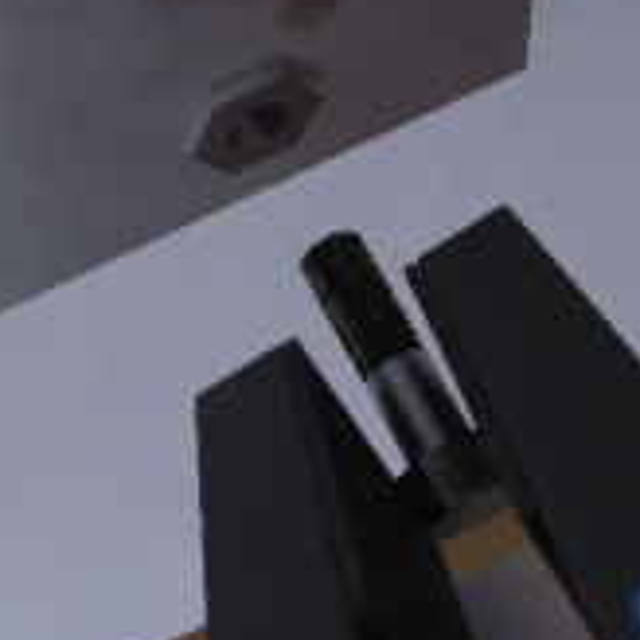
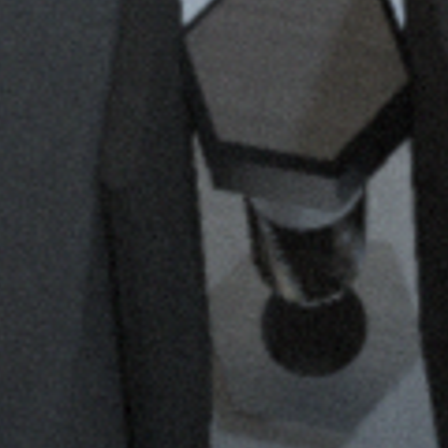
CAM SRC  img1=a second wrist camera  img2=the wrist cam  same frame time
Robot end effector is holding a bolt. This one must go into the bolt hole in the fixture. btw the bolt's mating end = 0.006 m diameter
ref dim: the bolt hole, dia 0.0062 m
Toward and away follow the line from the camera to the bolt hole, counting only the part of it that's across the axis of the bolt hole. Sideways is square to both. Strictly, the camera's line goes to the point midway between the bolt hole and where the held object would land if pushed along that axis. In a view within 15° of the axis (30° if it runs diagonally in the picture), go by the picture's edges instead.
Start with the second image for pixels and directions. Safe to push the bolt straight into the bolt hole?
Yes. It's lined up and straight, so guide it straight in.
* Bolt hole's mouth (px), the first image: [257, 127]
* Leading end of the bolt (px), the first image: [328, 250]
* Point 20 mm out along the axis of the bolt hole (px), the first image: [363, 309]
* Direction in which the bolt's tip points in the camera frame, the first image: [-0.38, -0.81, 0.45]
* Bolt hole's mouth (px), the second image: [313, 325]
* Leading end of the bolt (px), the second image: [309, 251]
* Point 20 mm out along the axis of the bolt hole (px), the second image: [305, 212]
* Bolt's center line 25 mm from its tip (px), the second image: [295, 65]
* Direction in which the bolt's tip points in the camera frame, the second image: [0.09, 0.33, 0.94]
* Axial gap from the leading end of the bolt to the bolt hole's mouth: 13.8 mm
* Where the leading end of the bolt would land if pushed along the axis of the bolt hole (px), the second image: [314, 325]
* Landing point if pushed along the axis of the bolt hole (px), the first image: [257, 127]
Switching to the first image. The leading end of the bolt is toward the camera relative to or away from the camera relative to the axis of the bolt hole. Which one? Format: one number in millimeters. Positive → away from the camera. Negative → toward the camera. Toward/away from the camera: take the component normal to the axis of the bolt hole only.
0.0
